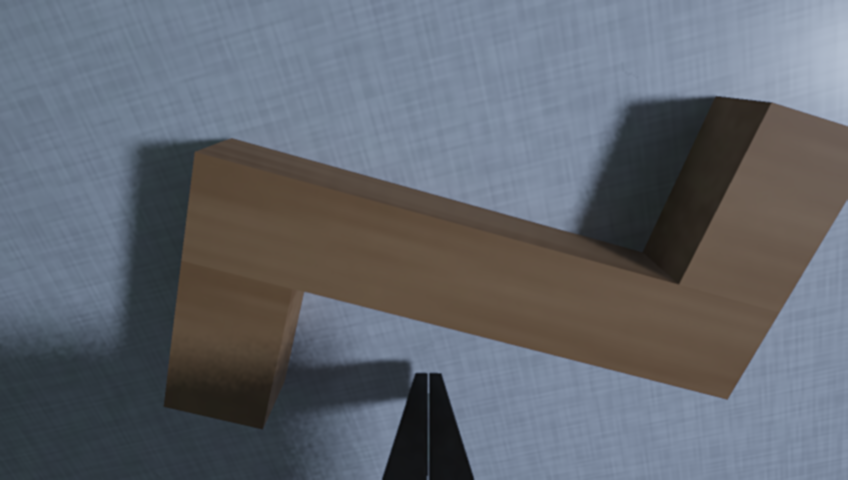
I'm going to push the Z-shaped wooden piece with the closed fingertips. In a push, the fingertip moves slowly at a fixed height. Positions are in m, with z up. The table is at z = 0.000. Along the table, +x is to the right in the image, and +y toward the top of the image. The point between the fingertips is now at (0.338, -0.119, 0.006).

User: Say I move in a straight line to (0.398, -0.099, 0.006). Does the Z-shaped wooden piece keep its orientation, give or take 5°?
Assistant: No

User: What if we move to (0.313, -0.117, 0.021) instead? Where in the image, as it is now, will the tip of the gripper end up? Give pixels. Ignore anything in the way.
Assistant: (321, 422)
